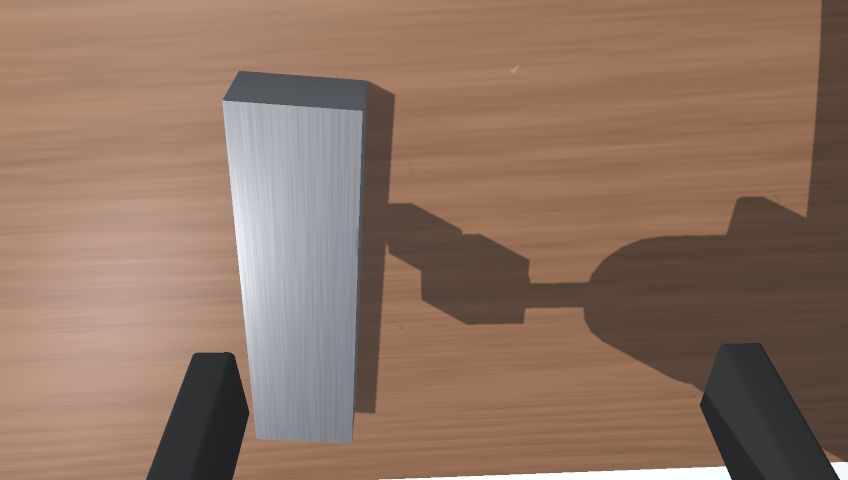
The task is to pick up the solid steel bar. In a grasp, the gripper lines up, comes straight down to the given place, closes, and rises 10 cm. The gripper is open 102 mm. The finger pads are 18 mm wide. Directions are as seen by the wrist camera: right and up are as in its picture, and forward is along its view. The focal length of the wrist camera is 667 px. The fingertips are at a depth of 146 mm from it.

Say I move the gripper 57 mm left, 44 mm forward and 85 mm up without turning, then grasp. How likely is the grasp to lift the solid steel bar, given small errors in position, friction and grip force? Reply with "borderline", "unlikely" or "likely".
unlikely

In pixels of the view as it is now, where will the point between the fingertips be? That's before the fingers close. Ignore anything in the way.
(264, 50)

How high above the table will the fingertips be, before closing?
8 mm

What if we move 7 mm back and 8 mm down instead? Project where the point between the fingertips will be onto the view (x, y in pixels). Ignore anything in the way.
(480, 426)
